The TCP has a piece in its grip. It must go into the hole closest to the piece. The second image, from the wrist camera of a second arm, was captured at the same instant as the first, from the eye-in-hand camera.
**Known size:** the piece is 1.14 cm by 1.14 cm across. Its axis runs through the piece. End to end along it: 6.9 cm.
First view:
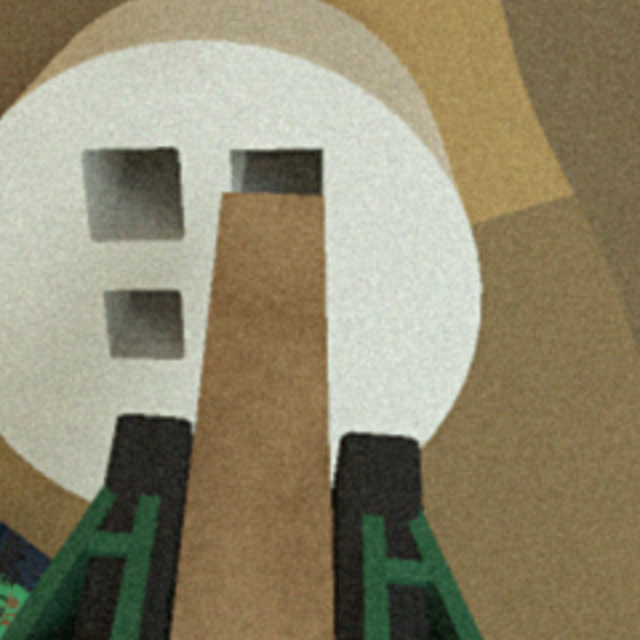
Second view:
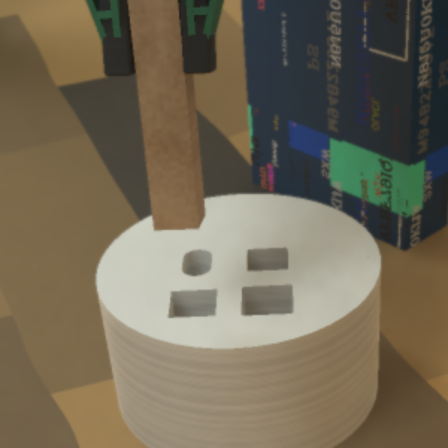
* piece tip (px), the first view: [269, 236]
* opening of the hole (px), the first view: [277, 193]
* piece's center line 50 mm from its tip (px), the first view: [252, 602]
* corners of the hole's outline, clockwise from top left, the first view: [229, 149], [324, 147], [323, 235], [232, 236]
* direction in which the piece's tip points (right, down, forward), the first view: [0.10, -0.67, 0.73]
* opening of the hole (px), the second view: [193, 303]
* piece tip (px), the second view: [180, 222]
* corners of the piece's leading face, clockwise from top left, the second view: [162, 216], [205, 214], [198, 229], [153, 230]
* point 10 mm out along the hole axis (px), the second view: [189, 272]
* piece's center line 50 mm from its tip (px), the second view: [159, 12]
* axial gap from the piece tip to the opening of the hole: 0.0284 m
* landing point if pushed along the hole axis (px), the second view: [191, 314]
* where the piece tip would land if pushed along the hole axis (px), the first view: [278, 155]
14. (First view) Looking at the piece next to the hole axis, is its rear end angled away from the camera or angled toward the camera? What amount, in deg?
away, 11.8 degrees
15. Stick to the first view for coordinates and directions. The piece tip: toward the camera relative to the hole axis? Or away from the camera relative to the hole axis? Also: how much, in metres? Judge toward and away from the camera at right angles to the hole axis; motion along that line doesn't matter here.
toward, 0.0055 m
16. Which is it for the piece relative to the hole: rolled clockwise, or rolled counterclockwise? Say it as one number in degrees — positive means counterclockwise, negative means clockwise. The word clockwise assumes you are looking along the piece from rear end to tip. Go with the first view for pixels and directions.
-4.7
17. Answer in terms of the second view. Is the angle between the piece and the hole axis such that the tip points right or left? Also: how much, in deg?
left, 1.0 degrees
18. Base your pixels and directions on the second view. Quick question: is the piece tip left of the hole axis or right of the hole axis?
left
